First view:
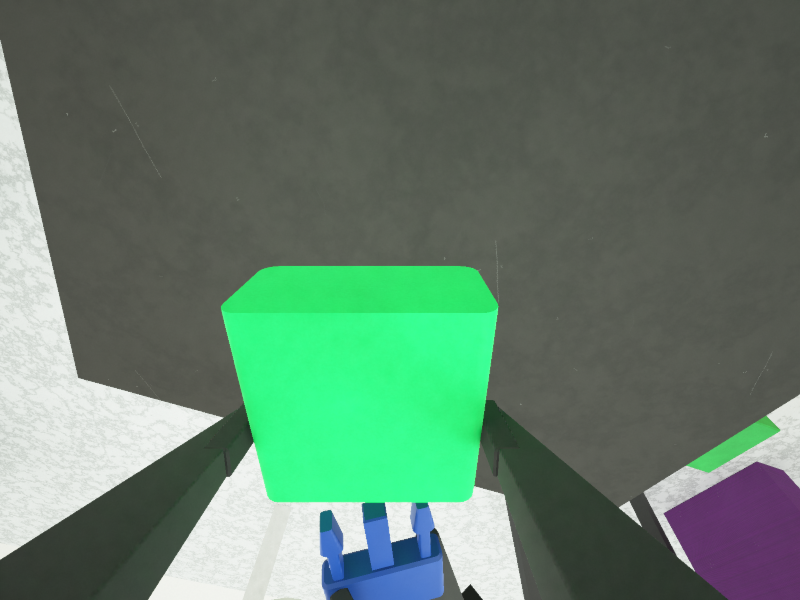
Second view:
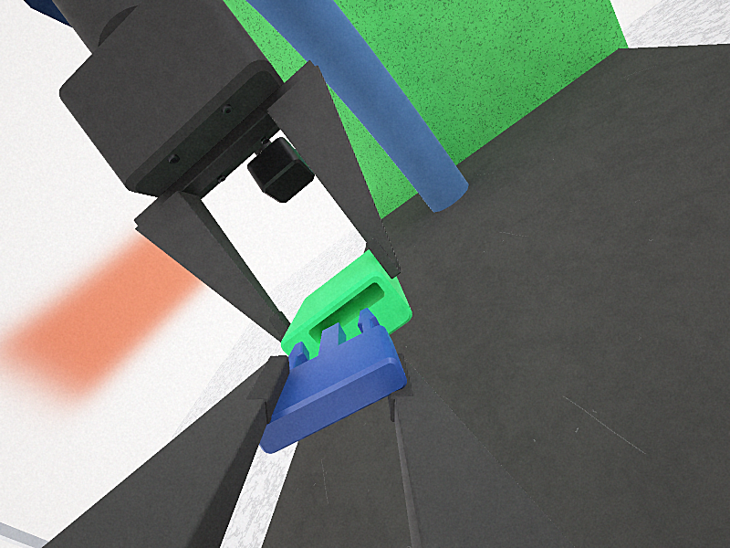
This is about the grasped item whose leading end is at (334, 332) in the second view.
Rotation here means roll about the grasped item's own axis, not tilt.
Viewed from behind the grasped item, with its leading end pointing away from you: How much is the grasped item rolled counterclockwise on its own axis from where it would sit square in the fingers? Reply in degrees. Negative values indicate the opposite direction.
26
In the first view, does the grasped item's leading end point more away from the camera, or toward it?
Toward
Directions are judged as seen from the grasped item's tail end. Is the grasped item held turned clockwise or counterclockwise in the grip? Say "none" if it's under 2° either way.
Counterclockwise
